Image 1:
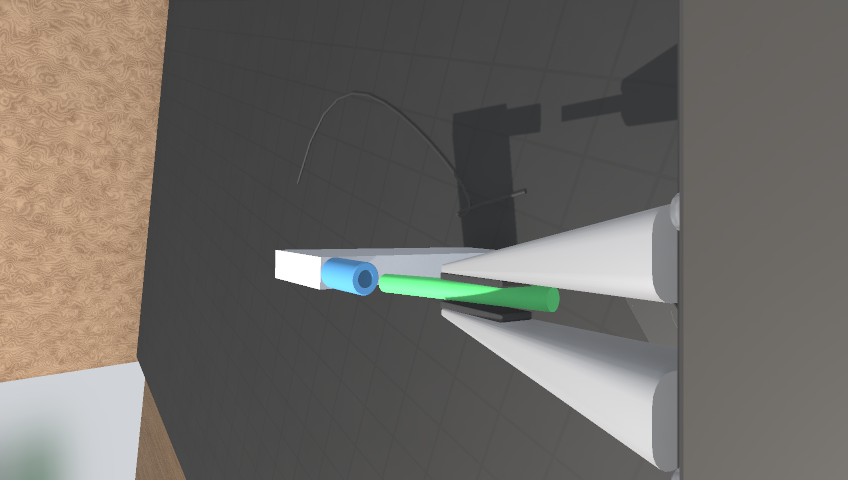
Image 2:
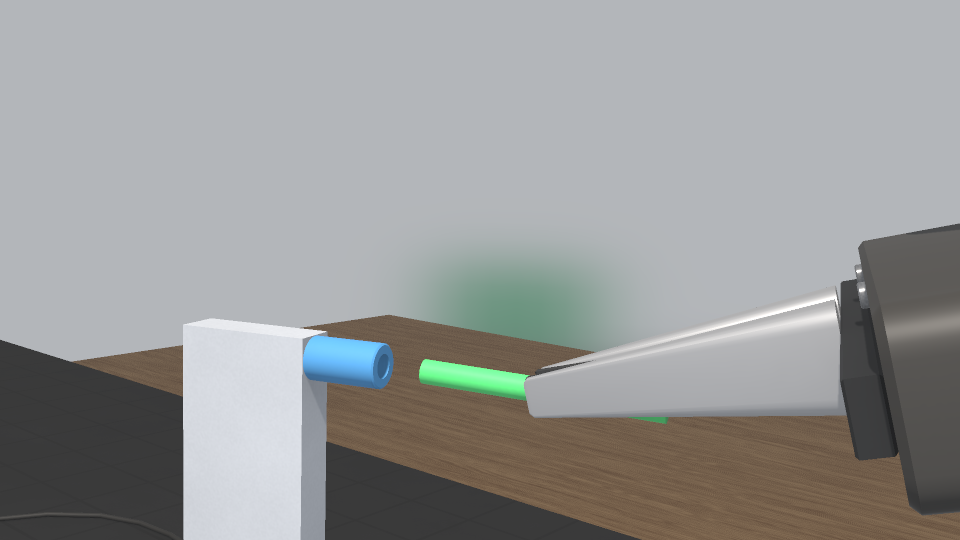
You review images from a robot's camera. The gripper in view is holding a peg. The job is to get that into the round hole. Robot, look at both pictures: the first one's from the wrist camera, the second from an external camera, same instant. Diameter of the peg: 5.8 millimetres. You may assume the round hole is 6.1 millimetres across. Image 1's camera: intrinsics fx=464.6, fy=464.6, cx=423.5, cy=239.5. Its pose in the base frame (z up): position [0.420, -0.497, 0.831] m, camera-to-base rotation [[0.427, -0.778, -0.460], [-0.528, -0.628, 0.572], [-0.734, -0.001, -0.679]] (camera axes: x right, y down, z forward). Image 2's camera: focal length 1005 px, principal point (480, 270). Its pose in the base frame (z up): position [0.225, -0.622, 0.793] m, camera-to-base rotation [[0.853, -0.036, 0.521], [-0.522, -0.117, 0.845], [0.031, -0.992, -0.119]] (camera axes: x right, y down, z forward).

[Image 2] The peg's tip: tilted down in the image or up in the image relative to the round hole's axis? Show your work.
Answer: Tip at (424, 371)
20 mm back along its center line: (503, 384)
If it were straight, that would be at (502, 381)
The difference has a component of 2.9 px down in the image
At about 4.37 px/mm, that's 2.9 / 4.37 = 0.7 mm
Its tail end leans asin(0.7 / 20) = 2° that way, so its tip points up in the image
So: up
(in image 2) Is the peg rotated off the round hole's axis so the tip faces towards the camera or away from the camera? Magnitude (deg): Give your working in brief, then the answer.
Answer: If it were straight, the peg would be seen about 65° from end-on
It's seen about 69° from end-on
Its tail end leans 69 - 65 = 4° away from the camera, so its tip points towards the camera
So: 4 degrees towards
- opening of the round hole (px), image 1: (365, 278)
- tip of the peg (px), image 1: (385, 282)
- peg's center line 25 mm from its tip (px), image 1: (445, 288)
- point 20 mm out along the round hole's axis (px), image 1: (404, 286)
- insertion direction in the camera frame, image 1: [-0.68, -0.06, 0.73]
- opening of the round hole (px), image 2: (383, 366)
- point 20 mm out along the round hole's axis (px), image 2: (459, 375)
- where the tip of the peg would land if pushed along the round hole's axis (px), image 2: (383, 366)
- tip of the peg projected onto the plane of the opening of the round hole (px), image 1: (365, 278)
